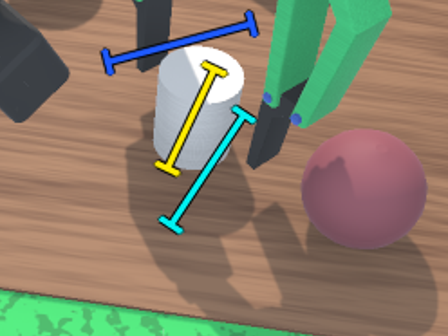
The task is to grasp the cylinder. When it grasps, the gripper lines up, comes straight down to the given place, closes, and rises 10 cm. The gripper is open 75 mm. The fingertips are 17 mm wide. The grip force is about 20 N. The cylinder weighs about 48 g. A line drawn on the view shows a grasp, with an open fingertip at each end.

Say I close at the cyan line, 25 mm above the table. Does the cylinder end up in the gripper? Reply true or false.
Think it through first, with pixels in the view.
Open fingertips: (170, 225) and (243, 114)
Way in: a finger hits the cylinder at (235, 77).
Answer: false
